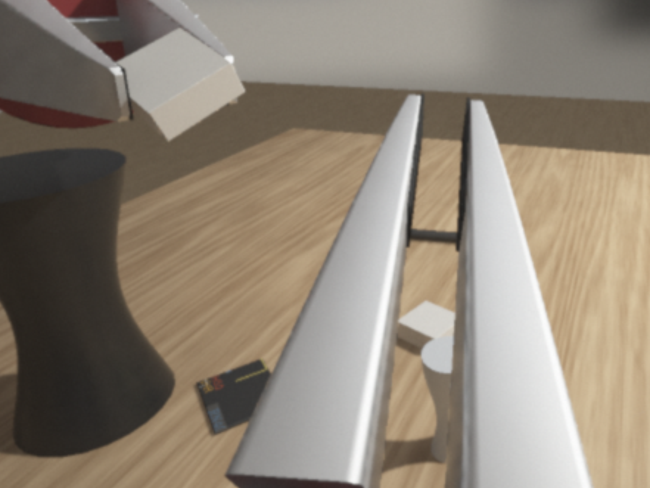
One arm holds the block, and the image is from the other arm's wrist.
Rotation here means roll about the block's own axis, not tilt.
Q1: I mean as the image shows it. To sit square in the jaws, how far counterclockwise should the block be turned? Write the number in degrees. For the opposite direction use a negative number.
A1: -25.2

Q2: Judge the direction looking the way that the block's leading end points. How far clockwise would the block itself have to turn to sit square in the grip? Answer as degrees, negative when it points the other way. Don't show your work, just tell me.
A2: -25.2

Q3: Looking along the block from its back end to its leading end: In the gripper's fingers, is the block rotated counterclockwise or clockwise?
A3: clockwise

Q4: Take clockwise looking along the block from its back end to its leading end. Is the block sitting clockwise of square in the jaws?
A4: yes
